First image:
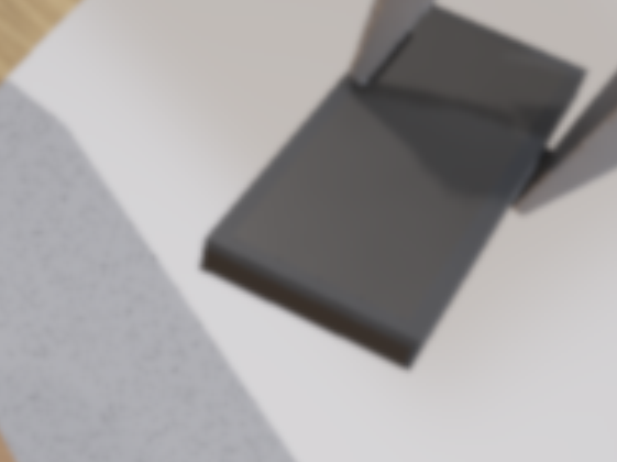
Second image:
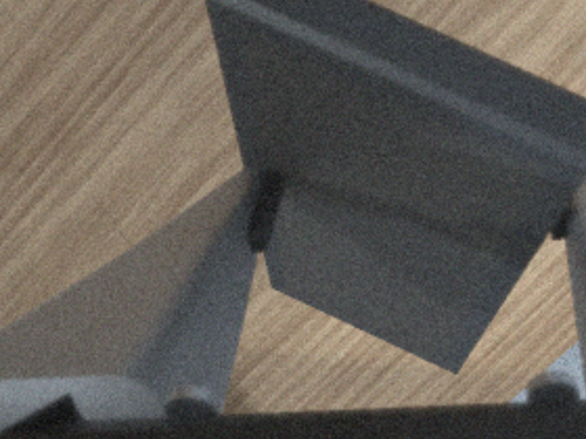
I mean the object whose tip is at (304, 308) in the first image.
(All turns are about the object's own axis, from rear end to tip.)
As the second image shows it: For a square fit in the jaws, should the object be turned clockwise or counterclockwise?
Counterclockwise
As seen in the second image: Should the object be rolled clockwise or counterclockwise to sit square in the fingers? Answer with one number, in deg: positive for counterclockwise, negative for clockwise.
25
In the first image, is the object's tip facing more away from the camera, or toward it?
Toward
